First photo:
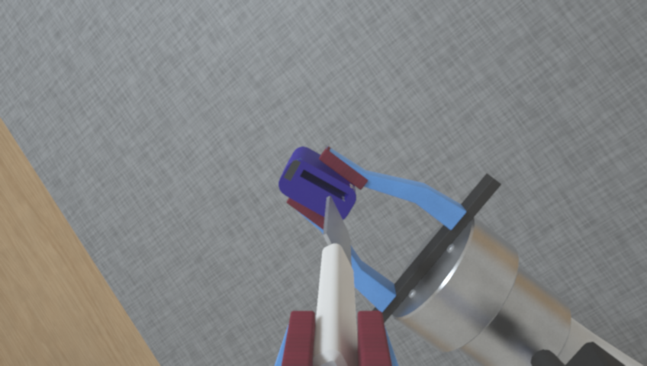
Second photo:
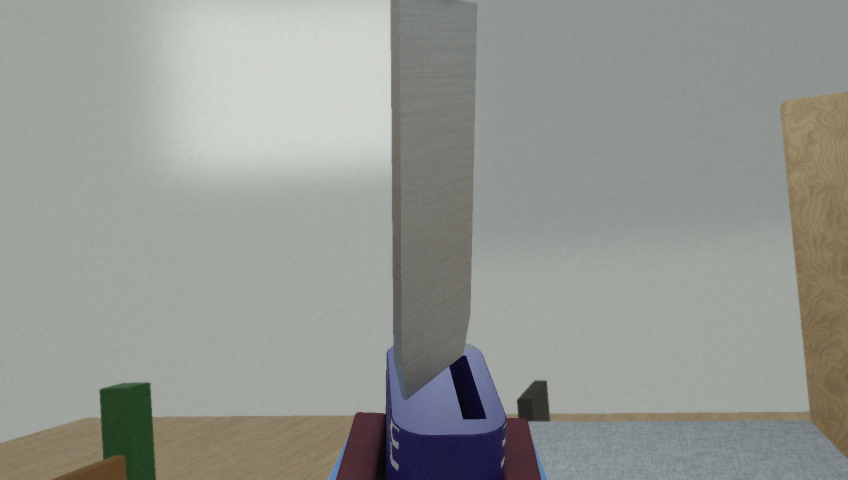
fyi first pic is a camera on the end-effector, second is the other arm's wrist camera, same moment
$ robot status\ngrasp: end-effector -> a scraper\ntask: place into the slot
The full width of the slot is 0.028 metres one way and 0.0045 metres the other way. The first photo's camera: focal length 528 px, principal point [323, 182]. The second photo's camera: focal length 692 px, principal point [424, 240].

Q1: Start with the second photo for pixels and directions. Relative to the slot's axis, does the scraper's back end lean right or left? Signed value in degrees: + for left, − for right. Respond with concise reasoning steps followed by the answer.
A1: Leading end at [434, 375]
50 mm back along its center line: [437, 96]
If it were straight, that would be at [444, 96]
The difference has a component of 7.1 px left
At about 6.12 px/mm, that's 7.1 / 6.12 = 1.2 mm
Its back end leans asin(1.2 / 50) = 1° that way, so its leading end points right
Answer: 1

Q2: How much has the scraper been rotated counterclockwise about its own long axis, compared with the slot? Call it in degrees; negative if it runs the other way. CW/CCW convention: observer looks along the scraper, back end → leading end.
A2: -35

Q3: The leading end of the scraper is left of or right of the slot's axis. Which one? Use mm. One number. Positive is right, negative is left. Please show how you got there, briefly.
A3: Leading end at [434, 375], slot at [464, 384]
Gap along the axis ≈ 8.6 mm
Pushed straight in, it lands at [433, 418]
Its miss has a component of 30.0 px left
Scale that way ≈ 5.13 px/mm
Offset = 30.0 / 5.13 = 5.8 mm
Answer: -5.8

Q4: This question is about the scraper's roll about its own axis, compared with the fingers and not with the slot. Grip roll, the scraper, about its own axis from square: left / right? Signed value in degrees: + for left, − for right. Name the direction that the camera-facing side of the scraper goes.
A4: -25

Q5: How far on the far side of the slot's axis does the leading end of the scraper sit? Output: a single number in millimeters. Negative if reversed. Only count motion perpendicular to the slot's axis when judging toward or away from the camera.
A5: -14.2

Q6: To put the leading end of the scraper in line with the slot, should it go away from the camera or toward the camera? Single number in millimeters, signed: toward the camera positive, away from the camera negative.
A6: -14.2
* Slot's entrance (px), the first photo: [324, 185]
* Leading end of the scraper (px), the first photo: [338, 213]
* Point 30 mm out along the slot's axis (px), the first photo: [323, 199]
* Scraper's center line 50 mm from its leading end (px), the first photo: [338, 247]
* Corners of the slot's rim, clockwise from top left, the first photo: [303, 169], [348, 194], [344, 201], [299, 176]
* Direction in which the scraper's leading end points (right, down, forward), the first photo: [0.03, -0.24, 0.97]
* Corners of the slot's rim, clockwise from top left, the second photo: [446, 355], [466, 355], [487, 419], [463, 419]
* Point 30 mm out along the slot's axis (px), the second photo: [471, 243]
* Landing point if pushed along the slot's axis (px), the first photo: [338, 209]

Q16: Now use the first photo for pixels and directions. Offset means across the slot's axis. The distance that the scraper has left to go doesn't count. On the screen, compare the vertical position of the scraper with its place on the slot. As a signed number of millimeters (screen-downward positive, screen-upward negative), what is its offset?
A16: +13.3 mm

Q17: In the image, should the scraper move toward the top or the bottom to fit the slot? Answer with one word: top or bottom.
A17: top
